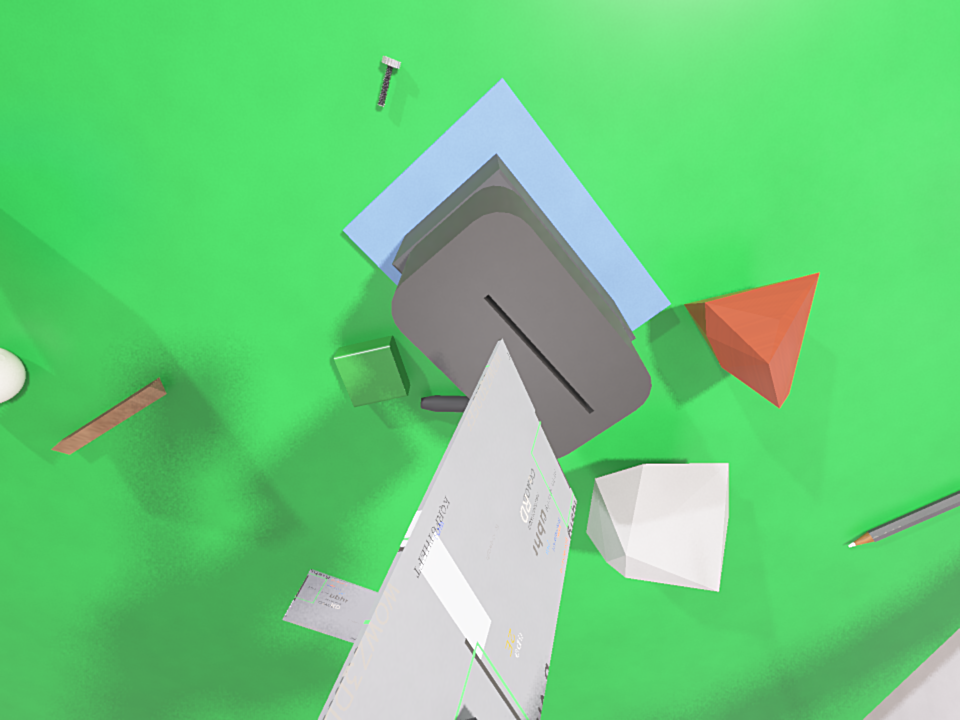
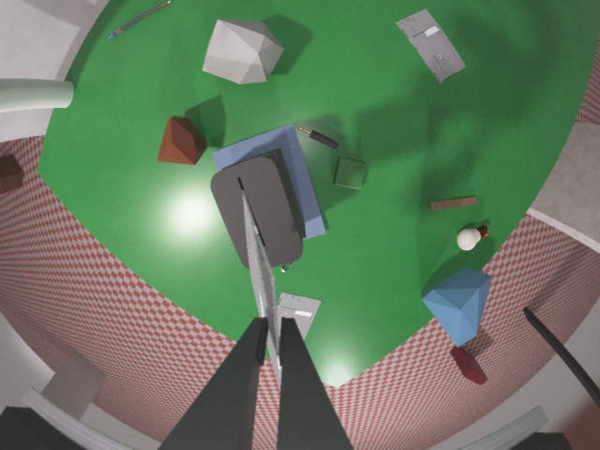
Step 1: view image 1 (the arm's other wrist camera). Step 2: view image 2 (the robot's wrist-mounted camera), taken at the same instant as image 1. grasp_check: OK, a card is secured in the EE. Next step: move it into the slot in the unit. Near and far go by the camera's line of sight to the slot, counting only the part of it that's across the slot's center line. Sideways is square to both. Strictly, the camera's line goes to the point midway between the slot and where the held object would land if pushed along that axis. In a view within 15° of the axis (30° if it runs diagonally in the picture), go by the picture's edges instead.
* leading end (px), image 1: (540, 426)
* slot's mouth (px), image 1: (542, 357)
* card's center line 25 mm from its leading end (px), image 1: (521, 497)
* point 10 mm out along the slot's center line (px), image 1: (545, 372)
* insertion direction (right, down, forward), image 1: [0.00, -0.47, 0.88]
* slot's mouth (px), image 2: (251, 213)
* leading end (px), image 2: (246, 235)
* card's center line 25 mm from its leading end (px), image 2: (251, 255)
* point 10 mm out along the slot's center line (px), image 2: (249, 217)
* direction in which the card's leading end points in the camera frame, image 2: [-0.29, -0.36, 0.89]
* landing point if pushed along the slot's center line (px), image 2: (257, 215)
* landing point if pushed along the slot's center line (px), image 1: (529, 358)

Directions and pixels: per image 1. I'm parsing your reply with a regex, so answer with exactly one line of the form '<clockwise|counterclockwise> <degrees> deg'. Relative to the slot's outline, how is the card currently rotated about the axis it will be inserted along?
clockwise 17 deg

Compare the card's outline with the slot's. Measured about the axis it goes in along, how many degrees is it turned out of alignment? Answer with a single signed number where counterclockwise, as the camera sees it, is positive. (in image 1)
-17 degrees

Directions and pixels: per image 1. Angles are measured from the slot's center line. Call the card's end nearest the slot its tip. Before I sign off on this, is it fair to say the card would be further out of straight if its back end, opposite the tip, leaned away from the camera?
Yes

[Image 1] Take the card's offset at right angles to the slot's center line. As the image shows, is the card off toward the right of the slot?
No

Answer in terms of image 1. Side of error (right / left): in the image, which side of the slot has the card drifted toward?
Left

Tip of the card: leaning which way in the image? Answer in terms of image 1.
Right

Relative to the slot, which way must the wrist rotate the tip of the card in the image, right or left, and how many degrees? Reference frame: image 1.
Left, 16 degrees
